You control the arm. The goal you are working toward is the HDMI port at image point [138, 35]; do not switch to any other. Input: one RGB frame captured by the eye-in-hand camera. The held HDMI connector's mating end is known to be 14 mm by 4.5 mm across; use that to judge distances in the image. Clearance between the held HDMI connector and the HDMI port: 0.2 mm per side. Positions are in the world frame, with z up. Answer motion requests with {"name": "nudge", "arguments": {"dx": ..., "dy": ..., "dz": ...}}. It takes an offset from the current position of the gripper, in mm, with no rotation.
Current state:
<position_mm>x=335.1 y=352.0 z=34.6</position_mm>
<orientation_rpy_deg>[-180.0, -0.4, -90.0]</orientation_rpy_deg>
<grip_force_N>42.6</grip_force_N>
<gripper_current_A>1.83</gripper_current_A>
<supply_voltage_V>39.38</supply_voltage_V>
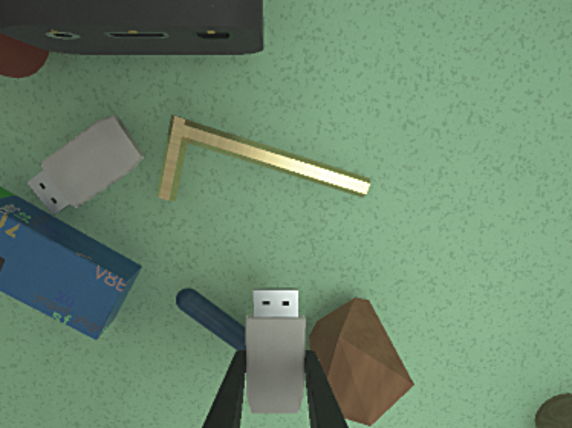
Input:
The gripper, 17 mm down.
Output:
{"name": "nudge", "arguments": {"dx": 0.0, "dy": 0.0, "dz": -17.0}}
